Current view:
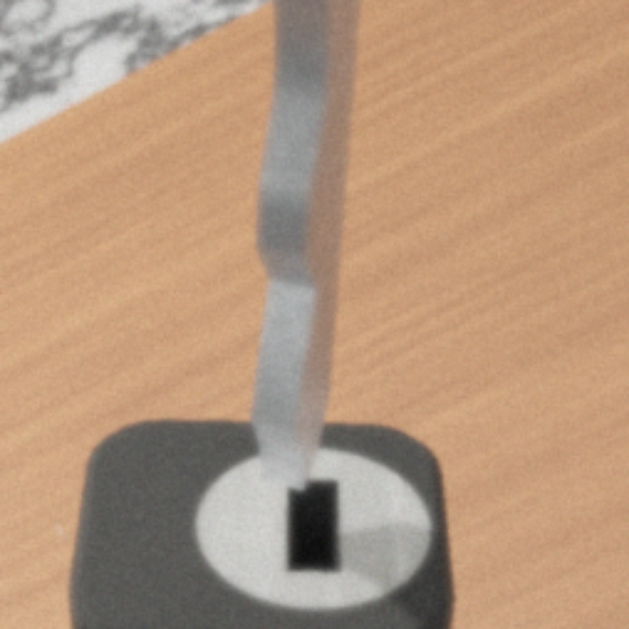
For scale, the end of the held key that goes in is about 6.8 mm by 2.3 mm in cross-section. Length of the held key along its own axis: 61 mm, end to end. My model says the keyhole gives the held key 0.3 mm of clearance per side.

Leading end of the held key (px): [287, 472]
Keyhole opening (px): [313, 525]
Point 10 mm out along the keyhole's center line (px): [320, 381]
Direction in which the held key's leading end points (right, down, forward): [-0.02, 0.70, 0.71]
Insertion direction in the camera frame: [-0.01, 0.74, 0.67]
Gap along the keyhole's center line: 4.3 mm
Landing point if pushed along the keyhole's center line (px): [285, 531]

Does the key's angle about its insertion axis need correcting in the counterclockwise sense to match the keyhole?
Yes.

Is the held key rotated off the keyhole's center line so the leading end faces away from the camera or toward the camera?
Away

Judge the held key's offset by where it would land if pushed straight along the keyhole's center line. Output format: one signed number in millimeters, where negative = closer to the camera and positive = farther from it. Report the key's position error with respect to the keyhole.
-0.6

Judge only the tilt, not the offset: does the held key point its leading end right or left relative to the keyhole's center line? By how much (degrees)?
Left, 1°

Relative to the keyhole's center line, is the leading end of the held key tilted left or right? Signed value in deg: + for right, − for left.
-1

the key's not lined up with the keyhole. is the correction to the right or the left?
to the right
